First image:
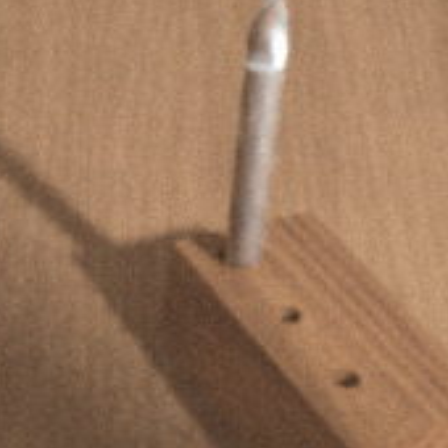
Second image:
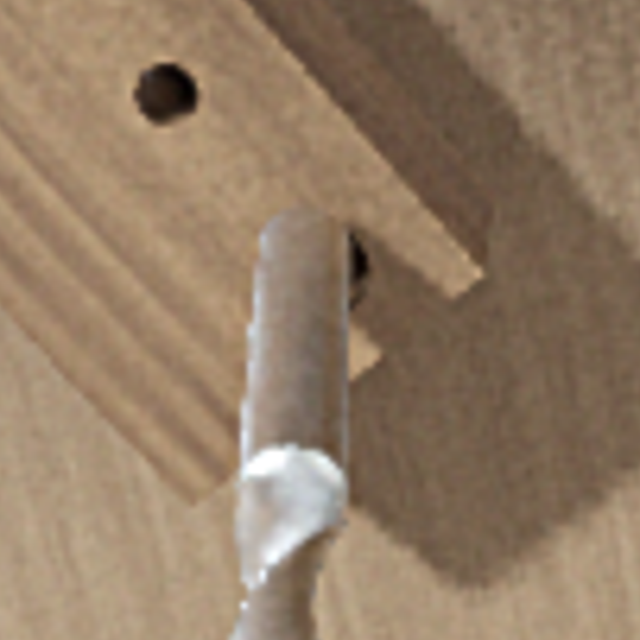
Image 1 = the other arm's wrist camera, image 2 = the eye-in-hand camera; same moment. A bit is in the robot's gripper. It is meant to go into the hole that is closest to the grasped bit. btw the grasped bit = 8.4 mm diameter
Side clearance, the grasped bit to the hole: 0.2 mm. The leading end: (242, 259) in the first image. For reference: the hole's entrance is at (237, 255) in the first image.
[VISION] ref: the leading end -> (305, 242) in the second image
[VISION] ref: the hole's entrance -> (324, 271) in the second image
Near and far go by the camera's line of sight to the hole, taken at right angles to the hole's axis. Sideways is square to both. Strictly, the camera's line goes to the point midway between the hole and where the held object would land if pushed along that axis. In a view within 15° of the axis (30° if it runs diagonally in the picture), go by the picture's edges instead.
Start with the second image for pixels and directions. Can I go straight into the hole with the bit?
No. Tilt the bit's tail end 8° to the left and 6° nearer to the camera, pivoting on its leading end. Move the bit 3 mm to the right and 3 mm further from the camera. Then slide it straight in.
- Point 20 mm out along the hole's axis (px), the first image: (252, 180)
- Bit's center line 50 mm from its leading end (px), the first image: (268, 37)
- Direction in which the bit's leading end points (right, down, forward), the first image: [-0.06, 0.80, 0.60]
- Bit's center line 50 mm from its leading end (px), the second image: (290, 538)
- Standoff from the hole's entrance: 2 mm
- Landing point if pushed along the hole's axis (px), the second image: (307, 237)
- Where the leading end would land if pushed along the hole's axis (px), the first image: (241, 265)
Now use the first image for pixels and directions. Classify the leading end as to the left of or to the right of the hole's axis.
Right
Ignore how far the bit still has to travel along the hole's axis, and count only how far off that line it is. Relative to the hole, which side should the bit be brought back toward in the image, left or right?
Left
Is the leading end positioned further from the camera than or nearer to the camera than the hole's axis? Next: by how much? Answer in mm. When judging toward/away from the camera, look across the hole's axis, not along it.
Nearer, 3 mm
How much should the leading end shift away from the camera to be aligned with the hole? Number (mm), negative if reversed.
3
